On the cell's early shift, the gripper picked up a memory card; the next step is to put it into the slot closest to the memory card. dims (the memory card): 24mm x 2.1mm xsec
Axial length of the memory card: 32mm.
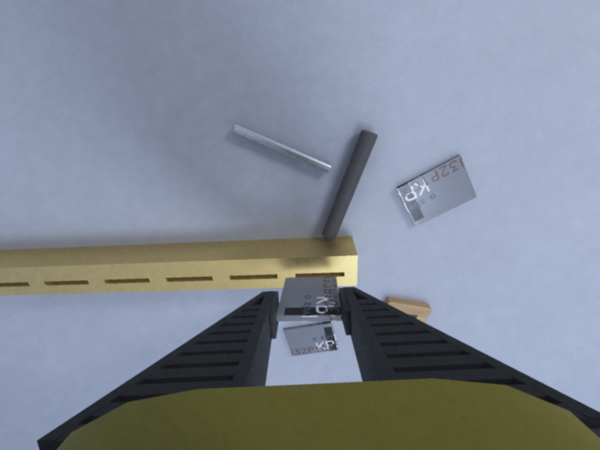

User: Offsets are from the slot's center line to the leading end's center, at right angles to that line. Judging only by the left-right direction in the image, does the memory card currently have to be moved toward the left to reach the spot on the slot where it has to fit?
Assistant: No
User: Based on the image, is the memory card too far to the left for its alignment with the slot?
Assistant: Yes
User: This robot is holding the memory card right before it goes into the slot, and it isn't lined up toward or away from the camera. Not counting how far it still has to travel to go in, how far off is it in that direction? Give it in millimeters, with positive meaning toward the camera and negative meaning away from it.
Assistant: +3 mm
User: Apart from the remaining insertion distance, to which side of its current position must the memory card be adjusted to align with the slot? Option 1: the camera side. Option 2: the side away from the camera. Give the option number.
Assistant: 2
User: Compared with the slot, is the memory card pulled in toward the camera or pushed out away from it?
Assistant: Pulled in
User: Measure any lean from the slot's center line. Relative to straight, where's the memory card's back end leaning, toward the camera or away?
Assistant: It's leaning toward the camera.
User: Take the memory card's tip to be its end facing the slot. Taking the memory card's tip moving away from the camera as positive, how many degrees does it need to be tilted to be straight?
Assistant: -9°
